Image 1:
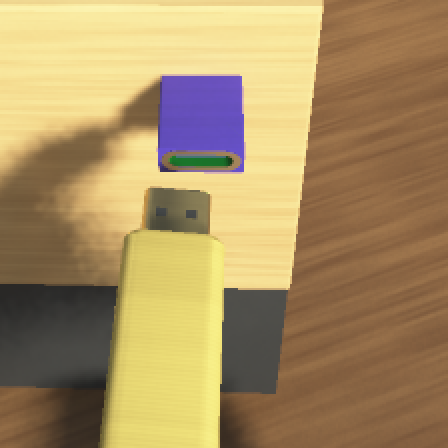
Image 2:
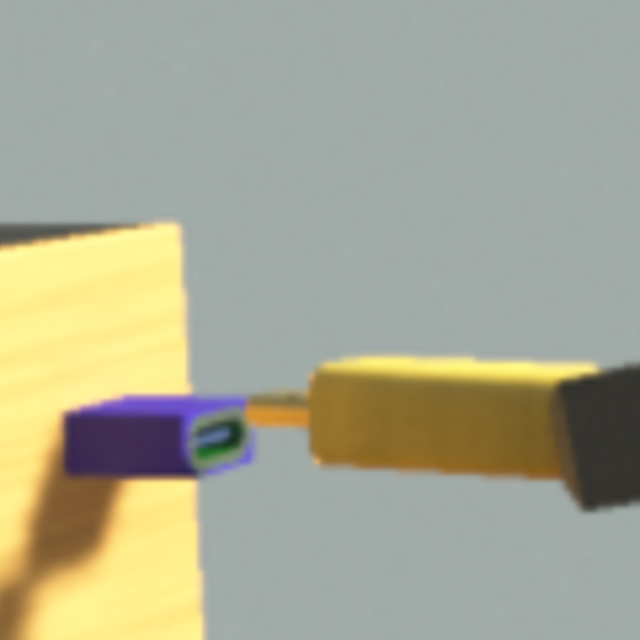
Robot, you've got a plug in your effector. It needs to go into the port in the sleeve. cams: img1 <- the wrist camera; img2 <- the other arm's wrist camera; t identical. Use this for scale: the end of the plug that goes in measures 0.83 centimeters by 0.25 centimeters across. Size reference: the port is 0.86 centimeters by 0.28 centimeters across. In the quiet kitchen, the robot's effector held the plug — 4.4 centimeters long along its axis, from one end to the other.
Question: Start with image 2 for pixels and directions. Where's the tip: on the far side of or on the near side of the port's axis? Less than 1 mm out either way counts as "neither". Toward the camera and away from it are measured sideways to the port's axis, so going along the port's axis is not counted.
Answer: near side
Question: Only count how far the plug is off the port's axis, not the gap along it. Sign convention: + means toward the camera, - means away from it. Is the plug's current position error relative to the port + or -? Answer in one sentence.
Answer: The error is +.
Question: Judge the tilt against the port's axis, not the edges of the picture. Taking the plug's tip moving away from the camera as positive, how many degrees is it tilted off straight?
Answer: 2°
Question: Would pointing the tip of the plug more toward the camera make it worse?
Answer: No
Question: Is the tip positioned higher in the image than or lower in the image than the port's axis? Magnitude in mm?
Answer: 2.8 mm higher
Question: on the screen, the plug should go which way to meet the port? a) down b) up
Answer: a
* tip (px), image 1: (178, 192)
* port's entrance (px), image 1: (201, 160)
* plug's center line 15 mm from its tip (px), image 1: (168, 316)
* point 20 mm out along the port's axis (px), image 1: (200, 314)
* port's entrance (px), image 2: (219, 438)
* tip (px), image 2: (269, 406)
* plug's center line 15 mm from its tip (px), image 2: (429, 415)
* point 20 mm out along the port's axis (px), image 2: (432, 444)
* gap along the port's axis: 6.5 mm
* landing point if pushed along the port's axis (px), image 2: (200, 405)
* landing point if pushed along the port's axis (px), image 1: (179, 146)
